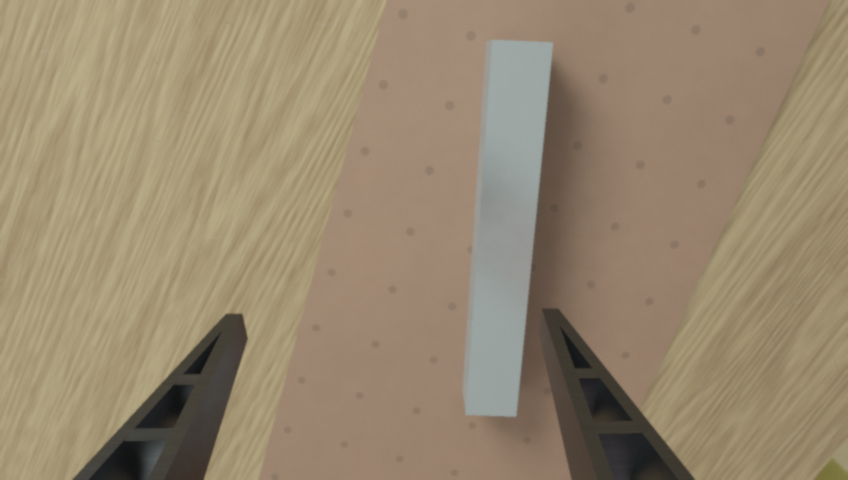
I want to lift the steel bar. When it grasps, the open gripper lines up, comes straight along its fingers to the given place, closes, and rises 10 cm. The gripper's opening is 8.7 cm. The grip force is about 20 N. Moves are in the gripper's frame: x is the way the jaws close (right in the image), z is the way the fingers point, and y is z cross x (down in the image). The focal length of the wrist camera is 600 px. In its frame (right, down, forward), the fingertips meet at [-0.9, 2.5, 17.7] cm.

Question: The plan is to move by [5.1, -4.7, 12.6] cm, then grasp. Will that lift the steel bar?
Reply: No.
